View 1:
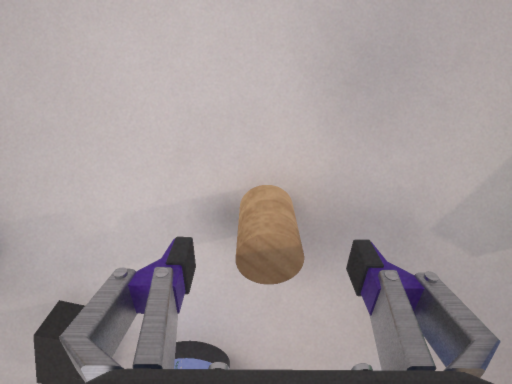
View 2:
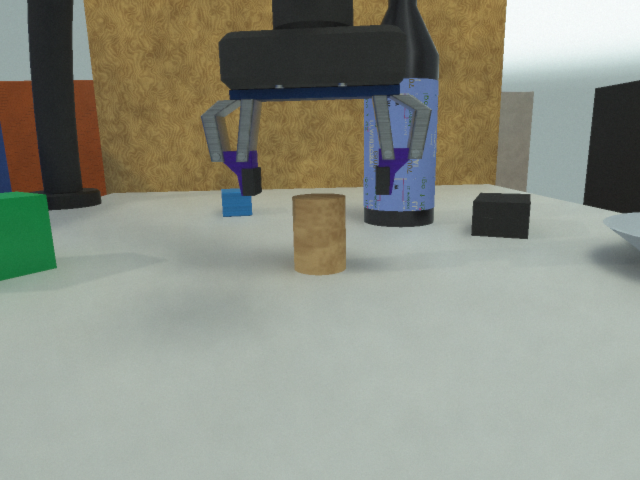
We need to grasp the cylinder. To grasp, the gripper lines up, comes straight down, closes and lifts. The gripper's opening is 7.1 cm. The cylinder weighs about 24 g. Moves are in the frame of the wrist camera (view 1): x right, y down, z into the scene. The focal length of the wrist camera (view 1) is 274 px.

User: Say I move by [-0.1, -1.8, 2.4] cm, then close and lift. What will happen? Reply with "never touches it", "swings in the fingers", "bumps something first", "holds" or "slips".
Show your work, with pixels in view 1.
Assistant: Open fingertips: [203, 210] and [333, 212]
Their height above the table: 1.9 cm
Way in: clear.
The fingers overlap it by 2.7 cm from their tips.
Width at the pads: 3.2 cm
Once gripped, the pads press on it about 5° from head-on.
Weight: about 24 g
Center of mass: [267, 230], 1.1 cm horizontally from the middle of where it's gripped
The pads can hold that.
Answer: holds

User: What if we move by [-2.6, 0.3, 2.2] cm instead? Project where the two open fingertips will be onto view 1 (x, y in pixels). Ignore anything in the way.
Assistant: [155, 249] and [286, 251]

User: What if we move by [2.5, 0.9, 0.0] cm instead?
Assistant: [248, 271] and [402, 273]

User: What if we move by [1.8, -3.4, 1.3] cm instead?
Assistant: [236, 179] and [376, 182]

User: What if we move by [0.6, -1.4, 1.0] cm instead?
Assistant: [211, 219] and [353, 221]
